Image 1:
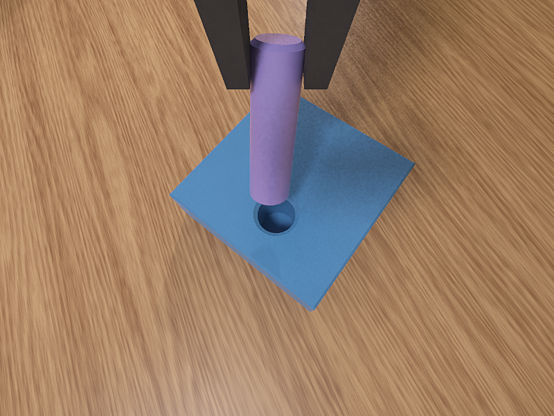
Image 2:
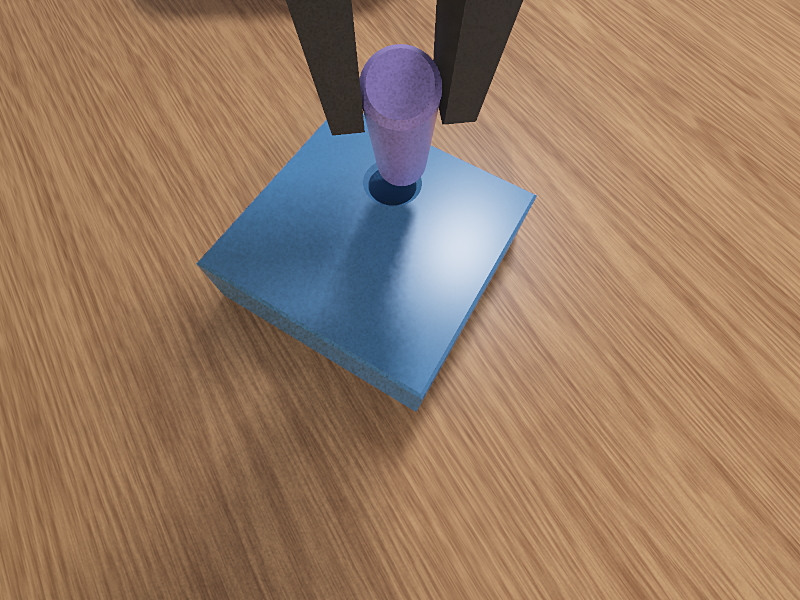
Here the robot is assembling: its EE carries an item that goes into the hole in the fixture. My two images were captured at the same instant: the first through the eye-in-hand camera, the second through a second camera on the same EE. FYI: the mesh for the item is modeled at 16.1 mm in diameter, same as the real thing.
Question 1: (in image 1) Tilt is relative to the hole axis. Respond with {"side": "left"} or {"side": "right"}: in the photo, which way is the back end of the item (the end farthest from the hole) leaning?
{"side": "right"}

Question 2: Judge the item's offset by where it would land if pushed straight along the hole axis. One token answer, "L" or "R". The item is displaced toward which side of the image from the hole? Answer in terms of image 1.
L

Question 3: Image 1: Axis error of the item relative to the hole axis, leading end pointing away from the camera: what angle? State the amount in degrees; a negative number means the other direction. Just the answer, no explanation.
-26.3

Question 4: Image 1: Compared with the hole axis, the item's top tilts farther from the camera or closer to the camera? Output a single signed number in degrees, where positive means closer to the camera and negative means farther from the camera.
-26.3

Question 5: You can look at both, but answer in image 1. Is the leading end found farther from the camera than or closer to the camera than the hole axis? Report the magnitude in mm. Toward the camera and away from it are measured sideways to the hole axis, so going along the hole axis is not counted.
farther, 3 mm

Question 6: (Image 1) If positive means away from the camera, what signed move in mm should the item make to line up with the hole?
-3 mm
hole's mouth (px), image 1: (276, 213)
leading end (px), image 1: (269, 195)
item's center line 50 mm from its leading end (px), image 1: (276, 66)
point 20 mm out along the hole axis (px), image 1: (274, 196)
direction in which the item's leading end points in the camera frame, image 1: [-0.06, 0.74, 0.67]
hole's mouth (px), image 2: (392, 182)
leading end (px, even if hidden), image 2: (401, 161)
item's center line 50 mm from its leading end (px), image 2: (400, 99)
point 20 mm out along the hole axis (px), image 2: (393, 140)
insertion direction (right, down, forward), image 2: [-0.03, 0.39, 0.92]
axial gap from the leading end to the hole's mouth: 14 mm
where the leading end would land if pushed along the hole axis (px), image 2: (400, 188)
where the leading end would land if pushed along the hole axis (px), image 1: (270, 207)
